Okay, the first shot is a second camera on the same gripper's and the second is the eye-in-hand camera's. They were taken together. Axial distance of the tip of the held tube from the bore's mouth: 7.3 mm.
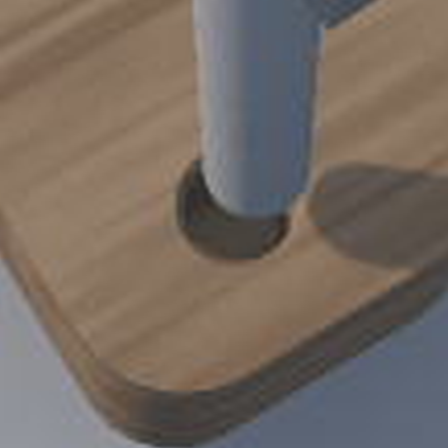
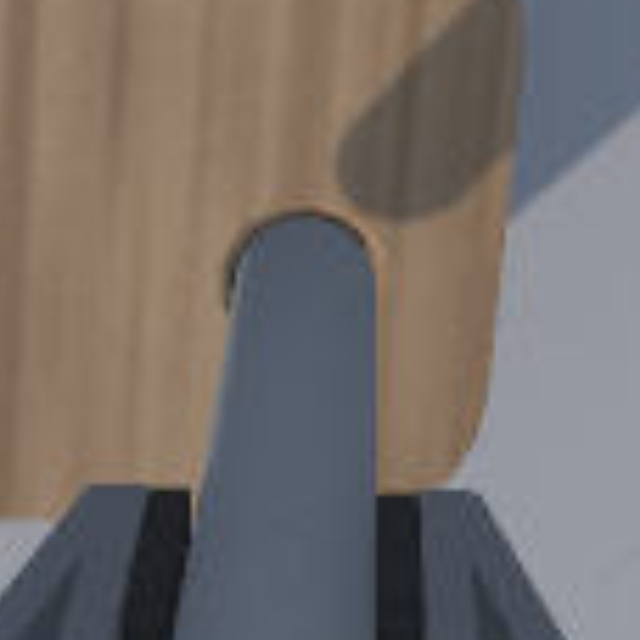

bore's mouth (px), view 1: [239, 204]
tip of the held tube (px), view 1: [256, 168]
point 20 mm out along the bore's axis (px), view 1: [252, 146]
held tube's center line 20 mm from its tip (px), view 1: [257, 82]
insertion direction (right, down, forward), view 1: [-0.07, 0.16, 0.98]
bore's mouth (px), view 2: [305, 282]
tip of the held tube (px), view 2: [305, 285]
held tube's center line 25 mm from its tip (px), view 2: [296, 395]
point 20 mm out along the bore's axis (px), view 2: [330, 365]
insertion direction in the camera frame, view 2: [-0.13, -0.31, 0.94]
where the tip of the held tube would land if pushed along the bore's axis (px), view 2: [297, 257]
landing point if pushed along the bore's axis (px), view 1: [252, 188]

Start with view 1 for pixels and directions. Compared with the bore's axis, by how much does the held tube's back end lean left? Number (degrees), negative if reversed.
5

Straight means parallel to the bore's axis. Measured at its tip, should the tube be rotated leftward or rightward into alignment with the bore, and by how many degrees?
Leftward, 5°

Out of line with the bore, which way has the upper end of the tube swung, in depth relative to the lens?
Away from the lens

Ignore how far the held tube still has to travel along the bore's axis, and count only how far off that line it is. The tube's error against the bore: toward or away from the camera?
Away

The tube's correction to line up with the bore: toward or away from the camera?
Toward
